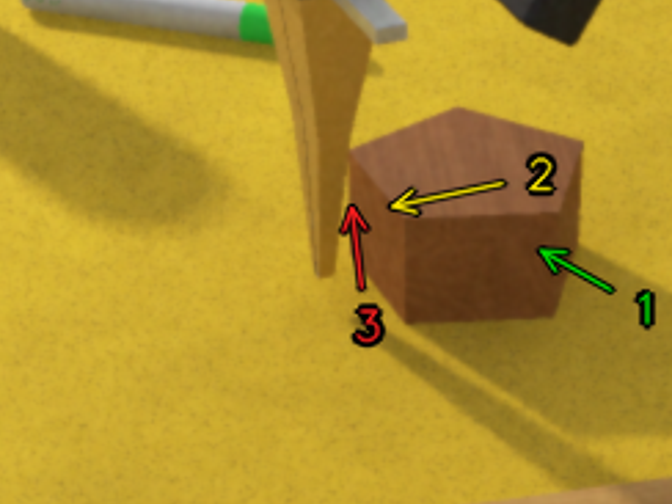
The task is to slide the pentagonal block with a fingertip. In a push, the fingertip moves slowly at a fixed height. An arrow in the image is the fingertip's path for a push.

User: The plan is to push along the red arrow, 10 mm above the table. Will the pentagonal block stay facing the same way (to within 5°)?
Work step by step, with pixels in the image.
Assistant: The push goes from (361, 288) to (351, 208).
In the image, it goes mostly up.
The center of mass is at (469, 216). Projected to the push's height, it's at (469, 242).
The push's line passes left of the center of mass.
Pushing up, left of the center of mass, turns it clockwise.
Answer: No
